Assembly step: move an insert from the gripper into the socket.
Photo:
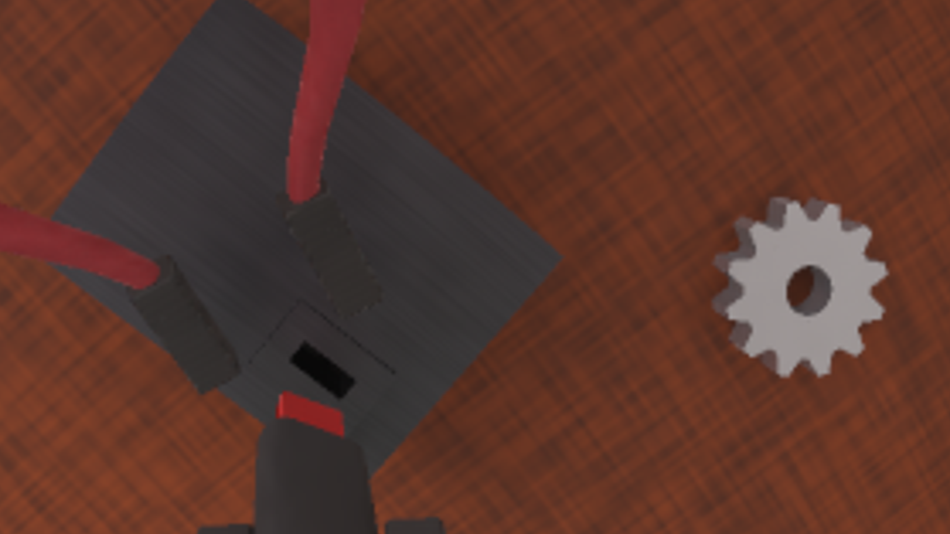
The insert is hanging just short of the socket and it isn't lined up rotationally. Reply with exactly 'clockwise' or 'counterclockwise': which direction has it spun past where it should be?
counterclockwise
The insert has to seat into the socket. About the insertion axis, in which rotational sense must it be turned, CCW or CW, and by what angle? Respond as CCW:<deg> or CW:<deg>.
CW:16
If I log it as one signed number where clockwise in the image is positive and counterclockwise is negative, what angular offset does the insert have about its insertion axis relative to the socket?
-16°
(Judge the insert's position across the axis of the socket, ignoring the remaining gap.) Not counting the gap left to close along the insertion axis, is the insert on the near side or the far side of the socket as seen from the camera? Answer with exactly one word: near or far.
far
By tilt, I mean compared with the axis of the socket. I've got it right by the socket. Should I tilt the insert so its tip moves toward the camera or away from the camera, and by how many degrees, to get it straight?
Tip away from the camera, 6°
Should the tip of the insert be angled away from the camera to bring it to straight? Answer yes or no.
yes
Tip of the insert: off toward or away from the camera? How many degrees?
Toward, 6°
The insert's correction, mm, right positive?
2.1 mm
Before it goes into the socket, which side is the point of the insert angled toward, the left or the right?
It's angled toward the left.
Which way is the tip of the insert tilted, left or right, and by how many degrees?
Left, 3 degrees
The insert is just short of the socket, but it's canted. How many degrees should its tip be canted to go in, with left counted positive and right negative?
-3°
